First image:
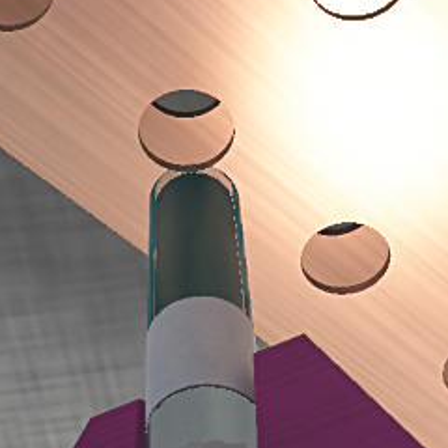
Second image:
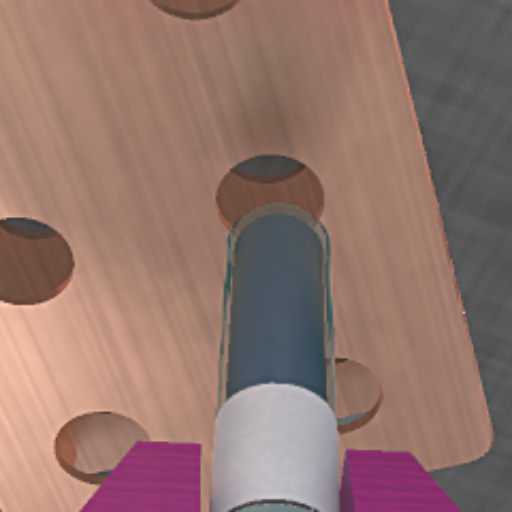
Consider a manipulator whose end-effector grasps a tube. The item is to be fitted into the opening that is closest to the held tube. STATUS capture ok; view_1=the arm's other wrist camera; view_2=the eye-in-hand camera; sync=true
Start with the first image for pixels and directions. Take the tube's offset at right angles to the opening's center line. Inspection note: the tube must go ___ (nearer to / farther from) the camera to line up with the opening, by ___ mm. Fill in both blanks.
Nearer to, 2.4 mm
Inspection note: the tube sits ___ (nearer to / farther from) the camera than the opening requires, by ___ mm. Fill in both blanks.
Farther from, 2.4 mm
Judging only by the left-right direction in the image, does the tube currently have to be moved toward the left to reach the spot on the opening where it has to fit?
Yes
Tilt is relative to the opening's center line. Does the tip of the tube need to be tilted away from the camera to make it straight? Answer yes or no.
no
